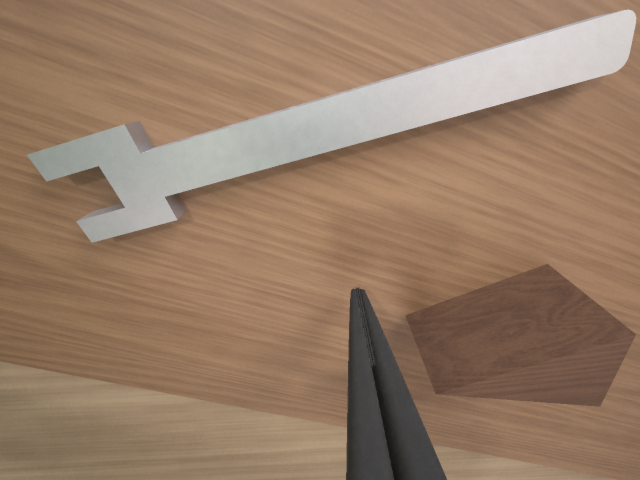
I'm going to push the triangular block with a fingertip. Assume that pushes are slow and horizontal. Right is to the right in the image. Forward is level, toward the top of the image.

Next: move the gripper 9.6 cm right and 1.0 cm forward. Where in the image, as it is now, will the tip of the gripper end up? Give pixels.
(568, 275)

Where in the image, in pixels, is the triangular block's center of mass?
(519, 336)

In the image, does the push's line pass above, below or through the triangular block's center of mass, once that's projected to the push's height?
Above it

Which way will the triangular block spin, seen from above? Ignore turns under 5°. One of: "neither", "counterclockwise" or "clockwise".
clockwise

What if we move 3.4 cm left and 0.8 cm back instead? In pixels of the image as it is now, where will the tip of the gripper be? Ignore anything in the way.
(284, 307)
